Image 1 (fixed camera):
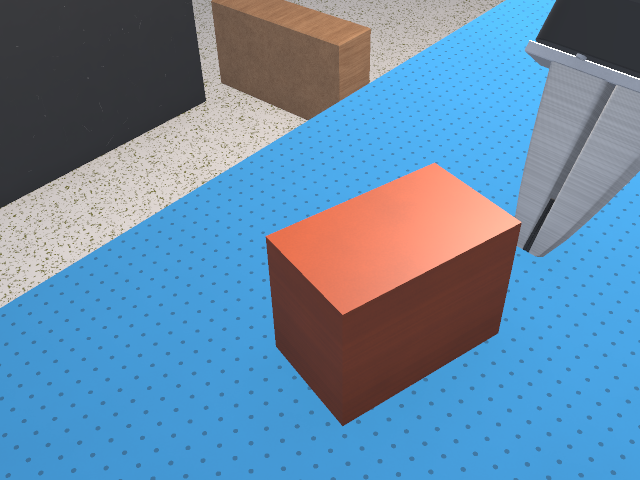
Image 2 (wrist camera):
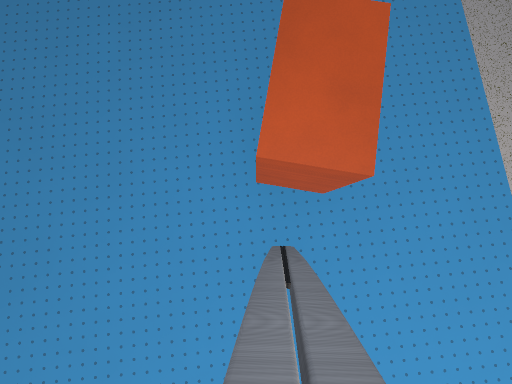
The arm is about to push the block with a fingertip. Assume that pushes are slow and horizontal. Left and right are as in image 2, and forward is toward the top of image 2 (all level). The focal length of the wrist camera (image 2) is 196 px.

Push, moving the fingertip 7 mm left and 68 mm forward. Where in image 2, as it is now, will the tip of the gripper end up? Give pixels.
[271, 154]

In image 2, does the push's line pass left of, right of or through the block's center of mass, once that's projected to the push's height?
Left of it

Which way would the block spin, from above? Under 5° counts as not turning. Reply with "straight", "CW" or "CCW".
CW
